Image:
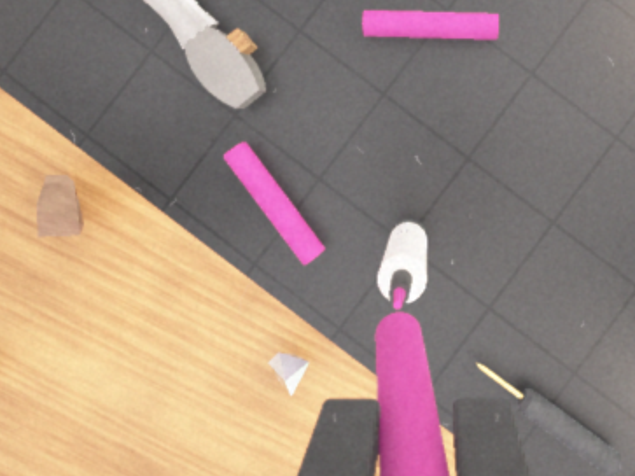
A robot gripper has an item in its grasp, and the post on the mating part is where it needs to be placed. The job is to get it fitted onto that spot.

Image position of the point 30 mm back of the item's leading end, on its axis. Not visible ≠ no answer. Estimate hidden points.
(408, 424)

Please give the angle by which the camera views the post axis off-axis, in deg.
20°

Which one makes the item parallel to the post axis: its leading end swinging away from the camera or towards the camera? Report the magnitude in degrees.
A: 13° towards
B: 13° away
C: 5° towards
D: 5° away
D

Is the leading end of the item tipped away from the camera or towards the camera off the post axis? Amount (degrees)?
towards, 5°

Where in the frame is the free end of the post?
(397, 305)

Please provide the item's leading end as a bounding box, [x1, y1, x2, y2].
[375, 311, 420, 355]

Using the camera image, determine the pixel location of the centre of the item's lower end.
(398, 333)

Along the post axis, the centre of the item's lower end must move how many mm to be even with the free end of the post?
17.6 mm

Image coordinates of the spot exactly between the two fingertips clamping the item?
(416, 422)

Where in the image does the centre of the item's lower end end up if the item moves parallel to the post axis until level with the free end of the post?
(402, 305)

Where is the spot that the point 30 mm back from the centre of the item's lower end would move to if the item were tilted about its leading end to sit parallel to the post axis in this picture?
(387, 407)
